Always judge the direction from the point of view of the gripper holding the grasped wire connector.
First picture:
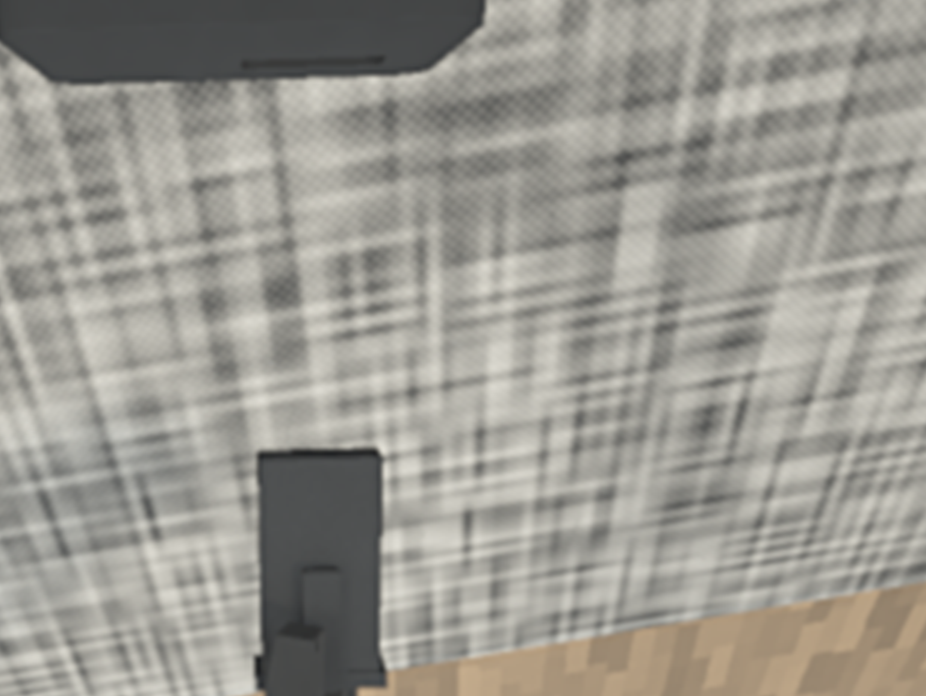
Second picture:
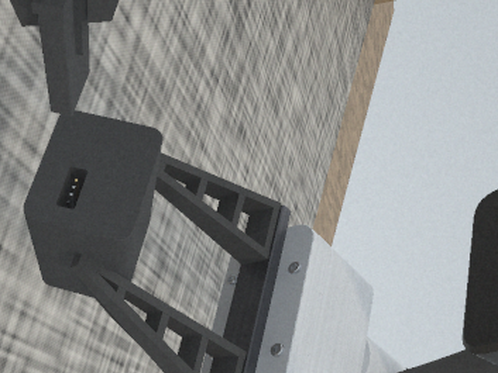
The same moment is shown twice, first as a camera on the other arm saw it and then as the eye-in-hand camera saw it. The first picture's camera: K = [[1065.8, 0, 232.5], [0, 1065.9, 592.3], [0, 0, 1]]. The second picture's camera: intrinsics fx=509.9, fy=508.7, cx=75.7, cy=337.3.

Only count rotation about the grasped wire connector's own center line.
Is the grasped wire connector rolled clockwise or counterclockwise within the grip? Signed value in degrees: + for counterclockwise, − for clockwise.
-20
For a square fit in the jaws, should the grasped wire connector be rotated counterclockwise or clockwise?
Counterclockwise
